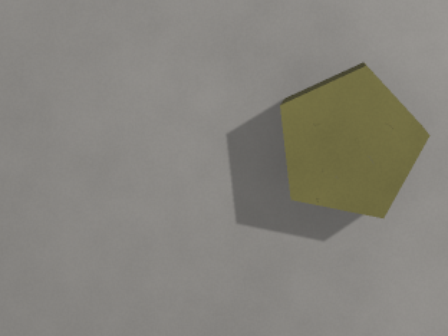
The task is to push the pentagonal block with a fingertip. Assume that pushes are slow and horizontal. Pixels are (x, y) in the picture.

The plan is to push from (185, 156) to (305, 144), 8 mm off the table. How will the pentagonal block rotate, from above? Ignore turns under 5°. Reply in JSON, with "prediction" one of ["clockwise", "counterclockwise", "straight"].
{"prediction": "straight"}

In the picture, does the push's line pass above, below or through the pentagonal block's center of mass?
Through it

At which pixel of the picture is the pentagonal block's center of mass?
(349, 139)

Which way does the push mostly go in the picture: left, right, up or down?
right
